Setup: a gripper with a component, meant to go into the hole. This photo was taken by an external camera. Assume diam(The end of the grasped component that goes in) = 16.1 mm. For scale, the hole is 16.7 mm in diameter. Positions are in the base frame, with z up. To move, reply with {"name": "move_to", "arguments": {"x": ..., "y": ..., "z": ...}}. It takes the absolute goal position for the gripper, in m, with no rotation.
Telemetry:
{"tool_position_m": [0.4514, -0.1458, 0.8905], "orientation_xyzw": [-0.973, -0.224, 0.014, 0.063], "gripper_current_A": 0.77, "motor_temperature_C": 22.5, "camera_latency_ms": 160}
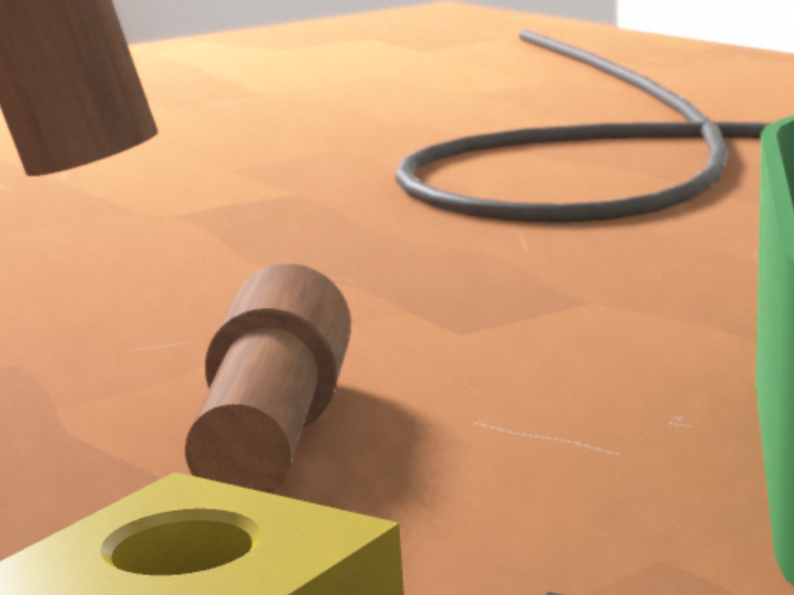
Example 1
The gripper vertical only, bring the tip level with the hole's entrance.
{"name": "move_to", "arguments": {"x": 0.4514, "y": -0.1458, "z": 0.8473}}
